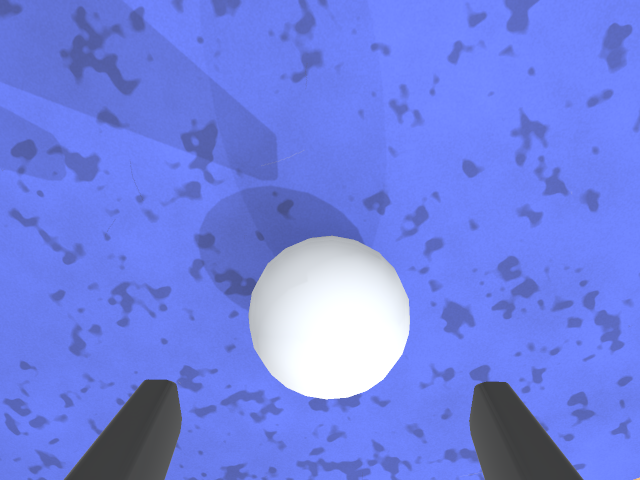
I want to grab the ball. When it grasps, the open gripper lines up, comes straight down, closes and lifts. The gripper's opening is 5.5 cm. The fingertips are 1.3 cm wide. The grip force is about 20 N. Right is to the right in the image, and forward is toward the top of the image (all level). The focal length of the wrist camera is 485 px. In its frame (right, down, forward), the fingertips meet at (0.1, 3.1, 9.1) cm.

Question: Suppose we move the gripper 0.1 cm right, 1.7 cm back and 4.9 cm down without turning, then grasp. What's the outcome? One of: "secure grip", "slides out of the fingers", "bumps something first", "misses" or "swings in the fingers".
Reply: secure grip

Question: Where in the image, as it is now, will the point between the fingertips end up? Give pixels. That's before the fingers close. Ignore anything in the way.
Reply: (329, 329)

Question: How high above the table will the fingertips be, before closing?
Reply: 2.9 cm
